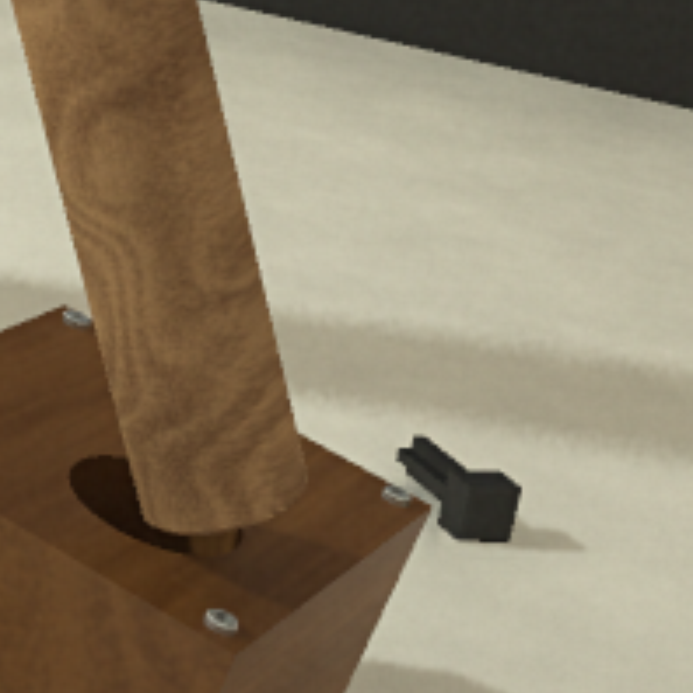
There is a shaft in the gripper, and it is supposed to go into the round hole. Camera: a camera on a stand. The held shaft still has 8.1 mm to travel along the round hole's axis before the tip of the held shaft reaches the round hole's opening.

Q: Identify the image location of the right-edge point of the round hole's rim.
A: (241,540)

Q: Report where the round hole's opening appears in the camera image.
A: (155,504)

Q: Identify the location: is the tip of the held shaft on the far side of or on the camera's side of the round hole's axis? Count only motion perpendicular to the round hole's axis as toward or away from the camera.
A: camera's side

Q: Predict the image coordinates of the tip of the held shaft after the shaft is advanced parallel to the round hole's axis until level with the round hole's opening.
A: (208,544)

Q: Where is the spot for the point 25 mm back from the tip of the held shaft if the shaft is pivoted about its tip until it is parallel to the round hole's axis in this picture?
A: (284,367)

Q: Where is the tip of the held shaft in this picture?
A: (226,502)

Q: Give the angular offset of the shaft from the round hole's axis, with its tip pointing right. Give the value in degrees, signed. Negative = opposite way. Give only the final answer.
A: 33.6

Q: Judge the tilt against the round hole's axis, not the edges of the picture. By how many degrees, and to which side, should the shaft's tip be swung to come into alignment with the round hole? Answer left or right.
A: 33.6 degrees, left

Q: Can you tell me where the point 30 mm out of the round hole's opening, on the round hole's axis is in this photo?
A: (221,346)

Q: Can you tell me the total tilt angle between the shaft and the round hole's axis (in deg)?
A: 33.7
